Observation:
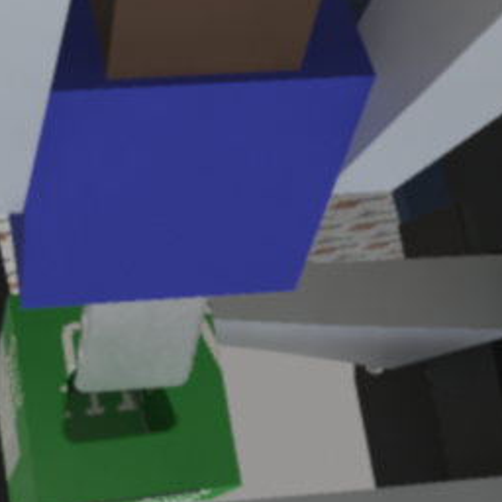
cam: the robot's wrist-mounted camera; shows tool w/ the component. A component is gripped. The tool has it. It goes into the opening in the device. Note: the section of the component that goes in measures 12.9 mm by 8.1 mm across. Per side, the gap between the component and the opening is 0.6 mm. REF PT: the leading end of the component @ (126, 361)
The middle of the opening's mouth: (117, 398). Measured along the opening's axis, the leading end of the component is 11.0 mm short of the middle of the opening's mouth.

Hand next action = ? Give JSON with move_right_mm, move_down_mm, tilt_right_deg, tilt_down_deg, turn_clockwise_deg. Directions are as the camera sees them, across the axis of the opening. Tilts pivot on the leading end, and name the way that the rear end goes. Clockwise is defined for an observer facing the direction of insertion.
{"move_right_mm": 0.5, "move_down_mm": 2.2, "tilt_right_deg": 2, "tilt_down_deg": 22, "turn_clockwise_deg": -3}
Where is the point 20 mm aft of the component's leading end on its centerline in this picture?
(148, 247)
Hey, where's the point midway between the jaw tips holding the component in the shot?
(164, 171)
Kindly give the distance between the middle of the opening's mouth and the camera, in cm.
13.9 cm
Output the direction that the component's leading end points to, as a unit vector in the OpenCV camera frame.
[-0.03, 0.54, 0.84]
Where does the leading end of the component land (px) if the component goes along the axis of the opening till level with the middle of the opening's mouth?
(112, 380)
